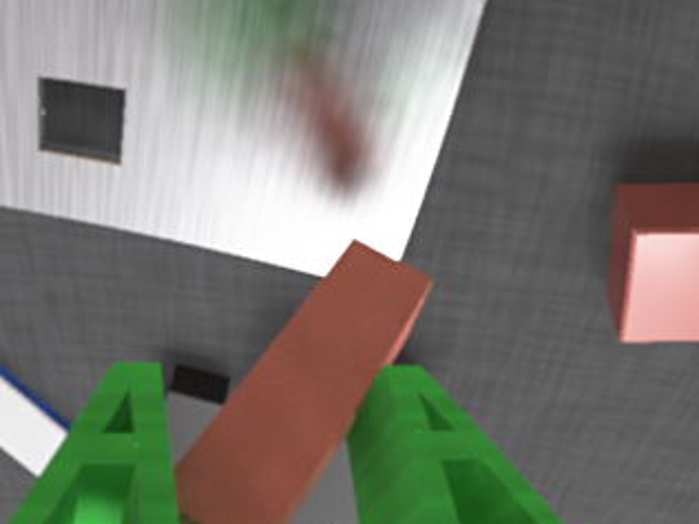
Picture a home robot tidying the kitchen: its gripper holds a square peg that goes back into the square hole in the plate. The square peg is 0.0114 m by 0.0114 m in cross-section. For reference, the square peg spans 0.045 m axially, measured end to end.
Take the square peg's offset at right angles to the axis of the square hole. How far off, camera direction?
7.4 mm too far from the camera.
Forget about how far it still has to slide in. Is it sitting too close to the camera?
No
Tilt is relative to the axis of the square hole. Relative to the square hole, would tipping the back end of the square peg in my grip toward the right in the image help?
Yes
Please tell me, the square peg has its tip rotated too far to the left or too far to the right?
Too far to the right.
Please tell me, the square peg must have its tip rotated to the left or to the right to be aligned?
To the left.
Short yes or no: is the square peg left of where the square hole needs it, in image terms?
No
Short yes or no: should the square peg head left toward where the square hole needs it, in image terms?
Yes
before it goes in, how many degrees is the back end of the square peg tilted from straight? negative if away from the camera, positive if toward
-6°
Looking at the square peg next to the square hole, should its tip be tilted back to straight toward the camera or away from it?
Its tip should be tilted back away from the camera.
